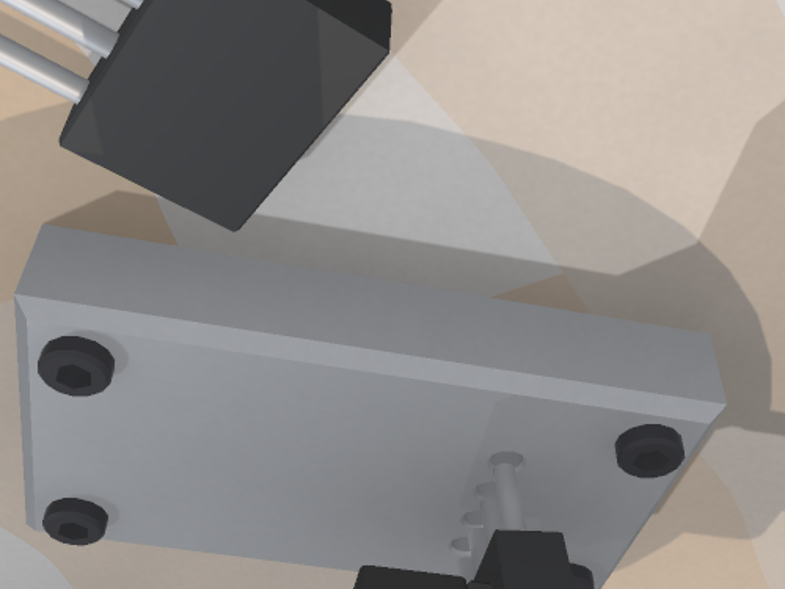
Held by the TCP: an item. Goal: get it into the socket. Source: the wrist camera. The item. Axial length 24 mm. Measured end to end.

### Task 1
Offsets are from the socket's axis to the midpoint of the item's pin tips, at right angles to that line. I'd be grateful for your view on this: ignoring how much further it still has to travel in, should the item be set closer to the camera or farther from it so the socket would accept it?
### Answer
closer

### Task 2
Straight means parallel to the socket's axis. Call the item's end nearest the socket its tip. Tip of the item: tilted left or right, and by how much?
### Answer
Left by 7°

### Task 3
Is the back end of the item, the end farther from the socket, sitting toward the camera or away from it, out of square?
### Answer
Toward the camera

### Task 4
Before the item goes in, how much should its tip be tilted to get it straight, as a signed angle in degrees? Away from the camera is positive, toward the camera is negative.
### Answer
-2°
